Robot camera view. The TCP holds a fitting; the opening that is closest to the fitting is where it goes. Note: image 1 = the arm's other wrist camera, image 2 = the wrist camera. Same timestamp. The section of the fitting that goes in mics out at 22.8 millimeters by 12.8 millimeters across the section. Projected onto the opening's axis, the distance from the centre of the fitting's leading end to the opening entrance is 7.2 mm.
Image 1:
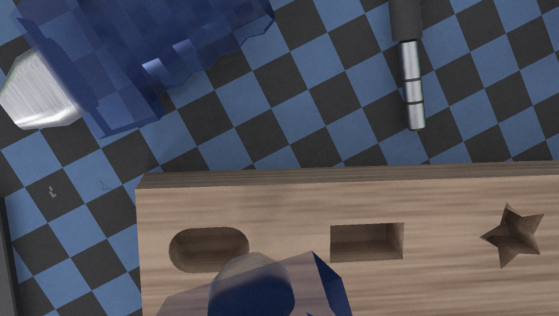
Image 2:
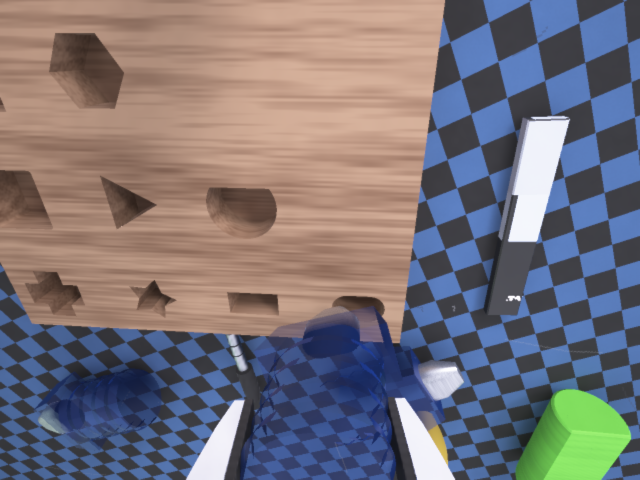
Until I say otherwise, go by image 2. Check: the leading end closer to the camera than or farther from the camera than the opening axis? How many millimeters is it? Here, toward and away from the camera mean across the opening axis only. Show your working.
Image 2: leading end at x=333, y=314, opening at x=358, y=308
Image 1: leading end at x=246, y=264, opening at x=209, y=250
Let g be the gap along the axis, d the offset away from image 2's camera, and s the offset to the right in image 2
s ≈ -10.7 mm
In image 2 it looks 2.4 mm out along the axis: 0.63 g + 0.77 d + 0.04 s = 2.4
In image 1 it looks 4.0 mm out along the axis: 0.36 g - 0.93 d + 0.06 s = 4.0
Solving: g = 7.2 mm, d = -2.2 mm
Answer: closer, 2.2 mm
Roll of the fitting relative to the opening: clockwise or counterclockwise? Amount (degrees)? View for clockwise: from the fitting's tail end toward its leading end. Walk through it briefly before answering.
Across its leading end, its midline runs from x=321, y=317 to x=347, y=311
Matched to the opening, that would run from x=320, y=313 to x=347, y=315
So it's rolled about 17° counterclockwise
Answer: counterclockwise, 17°
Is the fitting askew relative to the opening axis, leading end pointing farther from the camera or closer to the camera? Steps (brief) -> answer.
Leading end at x=333, y=314
50 mm back along its center line: x=324, y=397
If it were straight, that would be at x=325, y=419
The difference has a component of 18.9 px closer to the camera
At about 2.11 px/mm, that's 18.9 / 2.11 = 9.0 mm
Its tail end leans asin(9.0 / 50) = 10° that way, so its leading end points farther from the camera
Answer: farther
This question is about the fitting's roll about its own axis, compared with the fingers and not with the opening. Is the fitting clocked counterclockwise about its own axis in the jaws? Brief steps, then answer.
Across its leading end, its midline runs from x=321, y=317 to x=347, y=311
Square in the fingers, that would run from x=320, y=313 to x=347, y=314
So it's rolled about 17° counterclockwise
Answer: yes
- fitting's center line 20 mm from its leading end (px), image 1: x=251, y=307
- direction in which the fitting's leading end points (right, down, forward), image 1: [-0.12, -0.37, 0.92]
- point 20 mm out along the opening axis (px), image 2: x=358, y=340
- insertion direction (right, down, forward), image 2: [0.07, -0.47, 0.88]
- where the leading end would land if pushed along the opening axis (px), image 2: x=334, y=303
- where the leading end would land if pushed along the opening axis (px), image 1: x=245, y=255
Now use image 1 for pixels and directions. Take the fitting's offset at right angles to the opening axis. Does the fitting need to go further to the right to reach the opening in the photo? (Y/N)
N
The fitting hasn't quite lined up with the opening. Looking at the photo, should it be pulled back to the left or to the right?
It should be pulled back to the left.
